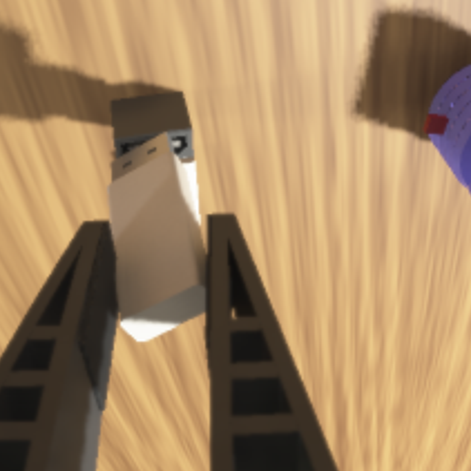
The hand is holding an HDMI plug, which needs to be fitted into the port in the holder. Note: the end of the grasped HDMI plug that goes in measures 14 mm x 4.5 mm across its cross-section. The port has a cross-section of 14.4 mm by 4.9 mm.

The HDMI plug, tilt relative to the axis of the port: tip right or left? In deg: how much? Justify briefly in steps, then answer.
Tip at (143, 153)
30 mm back along its center line: (157, 247)
If it were straight, that would be at (157, 247)
The difference has a component of 0.0 px left
At about 5.42 px/mm, that's 0.0 / 5.42 = 0.0 mm
Its rear end leans asin(0.0 / 30) = 0° that way
Answer: 0°

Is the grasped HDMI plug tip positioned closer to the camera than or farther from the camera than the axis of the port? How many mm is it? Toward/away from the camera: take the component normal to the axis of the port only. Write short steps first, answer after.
Tip at (143, 153), port at (154, 148)
Gap along the axis ≈ 1.0 mm
Pushed straight in, it lands at (142, 150)
Its miss has a component of 0.0 px farther from the camera
Scale that way ≈ 3.7 px/mm
Offset = 0.0 / 3.7 = 0.0 mm
Answer: 0.0 mm

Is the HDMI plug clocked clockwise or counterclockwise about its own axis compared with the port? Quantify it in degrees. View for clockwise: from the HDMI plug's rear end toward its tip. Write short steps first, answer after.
Across its tip, its midline runs from (116, 168) to (170, 138)
Matched to the port, that would run from (111, 157) to (174, 149)
So it's rolled about 26° counterclockwise
Answer: counterclockwise, 26°

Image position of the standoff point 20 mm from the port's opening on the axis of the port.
(164, 206)

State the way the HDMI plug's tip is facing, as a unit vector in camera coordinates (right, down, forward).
[-0.22, -0.73, 0.65]

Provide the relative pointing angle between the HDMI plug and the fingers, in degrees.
11°

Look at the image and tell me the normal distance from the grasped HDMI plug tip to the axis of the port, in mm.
2.6 mm
